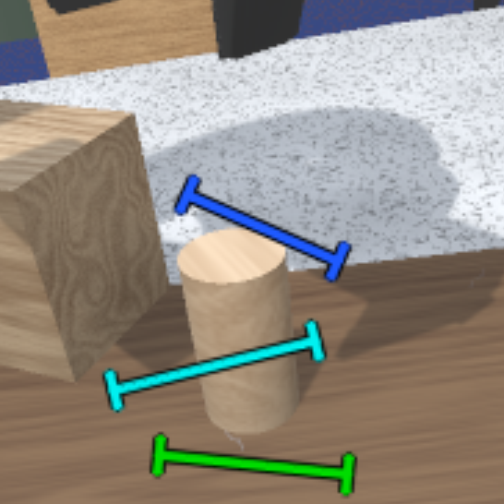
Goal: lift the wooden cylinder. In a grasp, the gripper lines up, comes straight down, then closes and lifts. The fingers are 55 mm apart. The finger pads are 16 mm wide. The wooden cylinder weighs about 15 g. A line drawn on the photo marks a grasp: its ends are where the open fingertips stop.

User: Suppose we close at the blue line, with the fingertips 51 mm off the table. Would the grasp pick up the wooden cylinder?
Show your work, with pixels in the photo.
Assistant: Open fingertips: (187, 194) and (337, 261)
Way in: clear.
Between the pads: nothing. They close 4 mm short of it.
Answer: No
